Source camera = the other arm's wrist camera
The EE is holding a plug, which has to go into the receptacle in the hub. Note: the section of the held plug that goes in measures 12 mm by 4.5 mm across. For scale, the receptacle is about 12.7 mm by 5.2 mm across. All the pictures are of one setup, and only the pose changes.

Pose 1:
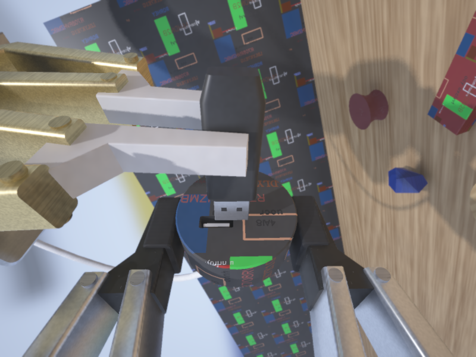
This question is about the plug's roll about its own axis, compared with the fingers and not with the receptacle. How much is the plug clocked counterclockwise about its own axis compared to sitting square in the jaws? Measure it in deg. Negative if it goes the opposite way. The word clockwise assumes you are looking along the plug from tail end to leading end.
8

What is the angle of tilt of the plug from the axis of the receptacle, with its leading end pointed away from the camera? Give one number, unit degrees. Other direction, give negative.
-8

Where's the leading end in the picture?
[231, 215]

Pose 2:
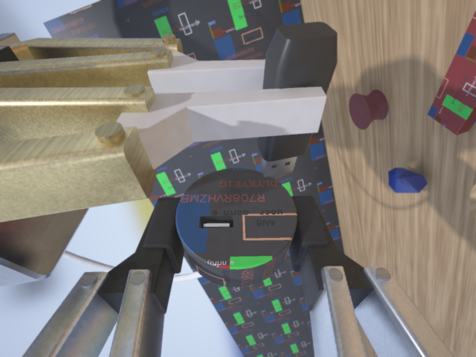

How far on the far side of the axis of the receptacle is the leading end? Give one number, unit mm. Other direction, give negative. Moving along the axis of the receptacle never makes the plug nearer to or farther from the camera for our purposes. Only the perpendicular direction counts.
18.6

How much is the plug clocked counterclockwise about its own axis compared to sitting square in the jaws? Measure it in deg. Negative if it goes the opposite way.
14

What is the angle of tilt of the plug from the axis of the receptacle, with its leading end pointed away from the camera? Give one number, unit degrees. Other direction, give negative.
7

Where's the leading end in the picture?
[276, 170]

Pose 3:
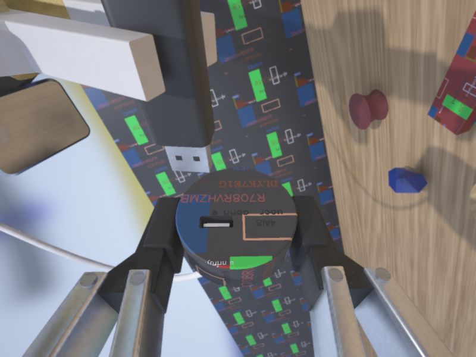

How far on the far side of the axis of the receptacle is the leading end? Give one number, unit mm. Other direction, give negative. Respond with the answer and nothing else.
6.6

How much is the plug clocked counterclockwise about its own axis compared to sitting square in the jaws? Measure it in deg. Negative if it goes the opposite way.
23

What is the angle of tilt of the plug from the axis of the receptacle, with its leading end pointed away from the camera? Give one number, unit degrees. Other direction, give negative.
0

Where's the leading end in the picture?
[192, 167]

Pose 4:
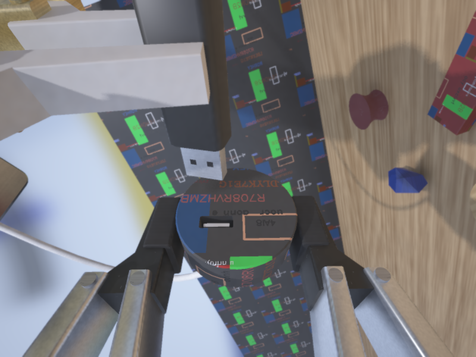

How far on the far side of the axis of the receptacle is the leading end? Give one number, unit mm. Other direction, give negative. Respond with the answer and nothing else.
3.6

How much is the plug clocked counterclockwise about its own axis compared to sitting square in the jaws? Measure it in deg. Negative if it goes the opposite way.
-16

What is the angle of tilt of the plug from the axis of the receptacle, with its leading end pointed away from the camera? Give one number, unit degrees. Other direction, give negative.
-8

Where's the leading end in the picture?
[207, 173]

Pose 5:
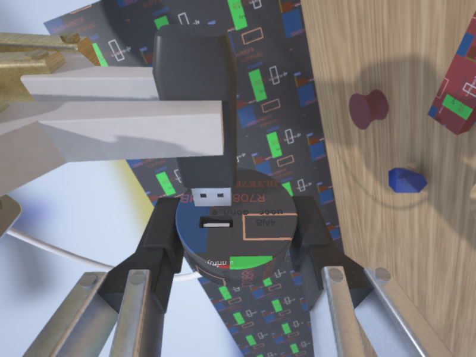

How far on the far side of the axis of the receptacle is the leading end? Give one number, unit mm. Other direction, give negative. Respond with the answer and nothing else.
0.0

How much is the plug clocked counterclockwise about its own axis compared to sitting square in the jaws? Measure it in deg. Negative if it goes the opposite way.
0

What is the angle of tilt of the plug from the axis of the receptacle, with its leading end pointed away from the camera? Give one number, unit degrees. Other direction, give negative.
0

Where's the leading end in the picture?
[213, 201]

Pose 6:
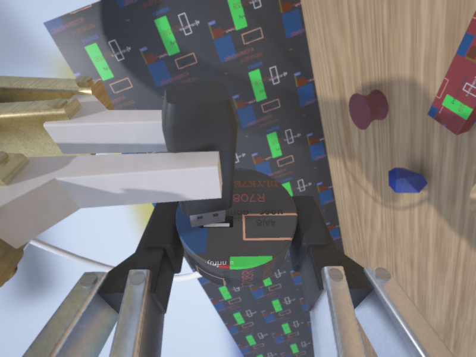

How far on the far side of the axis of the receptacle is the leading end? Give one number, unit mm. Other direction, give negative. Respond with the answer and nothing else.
-0.3

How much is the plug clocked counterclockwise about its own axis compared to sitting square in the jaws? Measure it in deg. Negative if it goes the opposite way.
13

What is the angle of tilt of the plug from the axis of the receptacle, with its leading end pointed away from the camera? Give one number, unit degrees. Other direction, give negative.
4

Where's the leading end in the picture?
[207, 219]

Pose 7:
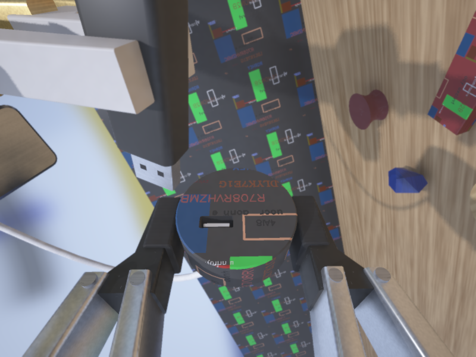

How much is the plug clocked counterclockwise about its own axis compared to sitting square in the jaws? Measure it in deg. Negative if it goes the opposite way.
0

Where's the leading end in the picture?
[158, 179]

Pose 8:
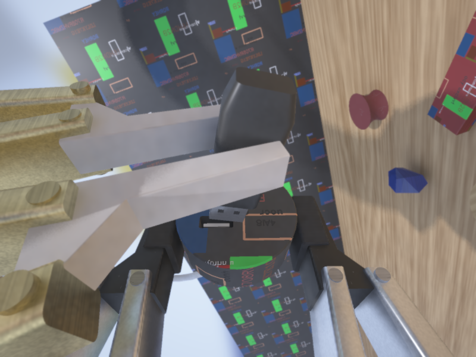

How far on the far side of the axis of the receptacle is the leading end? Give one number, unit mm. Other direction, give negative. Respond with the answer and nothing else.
-1.5

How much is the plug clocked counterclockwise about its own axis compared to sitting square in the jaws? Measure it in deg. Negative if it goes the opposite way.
-17

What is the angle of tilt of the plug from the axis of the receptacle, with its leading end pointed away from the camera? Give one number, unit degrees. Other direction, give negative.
3

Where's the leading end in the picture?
[226, 215]
